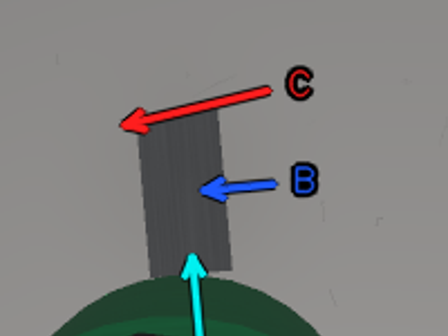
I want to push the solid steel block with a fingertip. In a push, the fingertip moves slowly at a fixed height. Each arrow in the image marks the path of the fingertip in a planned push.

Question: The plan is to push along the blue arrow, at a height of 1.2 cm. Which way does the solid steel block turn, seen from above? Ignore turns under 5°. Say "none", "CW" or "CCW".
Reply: none
